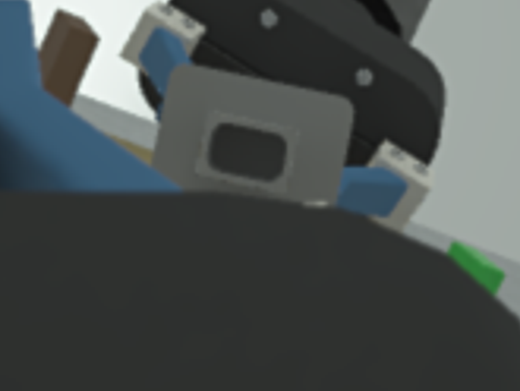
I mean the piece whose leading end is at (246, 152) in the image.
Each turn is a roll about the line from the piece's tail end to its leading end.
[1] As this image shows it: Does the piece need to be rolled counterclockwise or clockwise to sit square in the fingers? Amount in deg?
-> Clockwise, 20°
